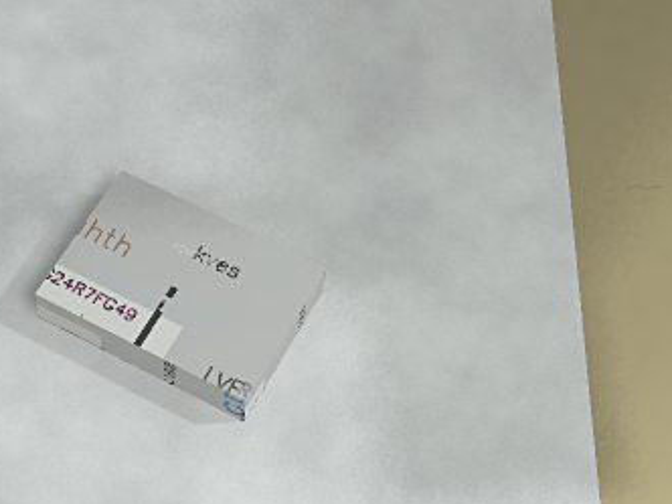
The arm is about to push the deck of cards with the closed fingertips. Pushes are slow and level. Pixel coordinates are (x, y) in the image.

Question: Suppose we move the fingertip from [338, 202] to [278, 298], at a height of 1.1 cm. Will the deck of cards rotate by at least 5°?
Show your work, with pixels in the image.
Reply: In the image, it goes mostly down.
The center of mass is at [181, 293].
The push's line passes right of the center of mass.
Pushing down, right of the center of mass, turns it clockwise.
Answer: Yes
